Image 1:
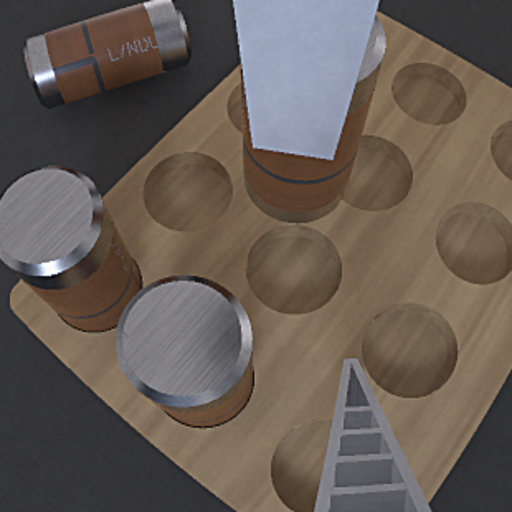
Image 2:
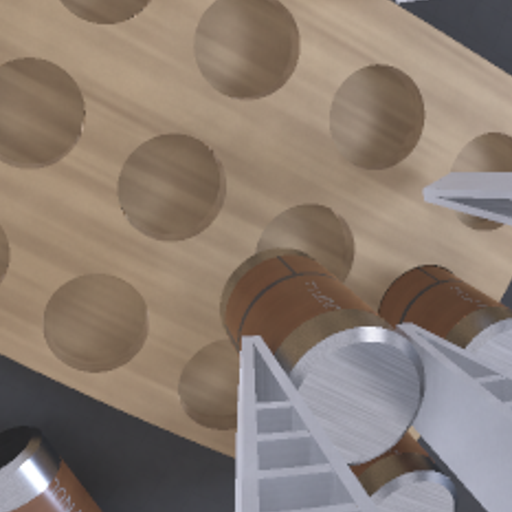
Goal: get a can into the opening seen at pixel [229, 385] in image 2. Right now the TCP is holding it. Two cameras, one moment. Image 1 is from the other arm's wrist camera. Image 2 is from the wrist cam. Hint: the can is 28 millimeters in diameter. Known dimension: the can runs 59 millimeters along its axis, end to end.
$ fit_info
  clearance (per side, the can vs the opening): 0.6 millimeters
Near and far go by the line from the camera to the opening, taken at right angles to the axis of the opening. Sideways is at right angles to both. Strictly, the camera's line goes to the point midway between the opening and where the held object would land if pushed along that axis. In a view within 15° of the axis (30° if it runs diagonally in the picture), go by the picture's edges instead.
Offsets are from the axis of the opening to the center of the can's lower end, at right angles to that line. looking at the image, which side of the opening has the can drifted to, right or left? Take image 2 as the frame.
right

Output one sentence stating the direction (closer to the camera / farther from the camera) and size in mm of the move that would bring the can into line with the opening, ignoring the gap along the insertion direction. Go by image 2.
Move it 26.8 mm farther from the camera.

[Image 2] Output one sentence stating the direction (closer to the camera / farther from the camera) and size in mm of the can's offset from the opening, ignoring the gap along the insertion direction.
The can is 26.8 mm closer to the camera.

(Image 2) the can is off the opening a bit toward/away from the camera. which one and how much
toward, 26.8 mm
